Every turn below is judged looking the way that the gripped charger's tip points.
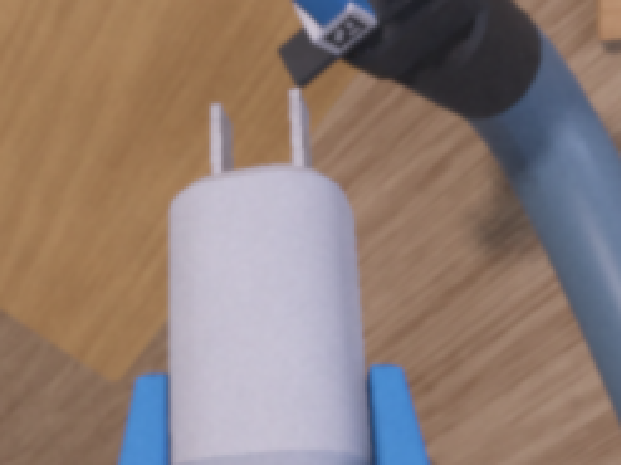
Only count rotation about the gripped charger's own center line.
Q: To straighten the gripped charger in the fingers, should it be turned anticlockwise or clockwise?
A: Clockwise

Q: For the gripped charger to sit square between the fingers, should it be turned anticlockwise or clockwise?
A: Clockwise
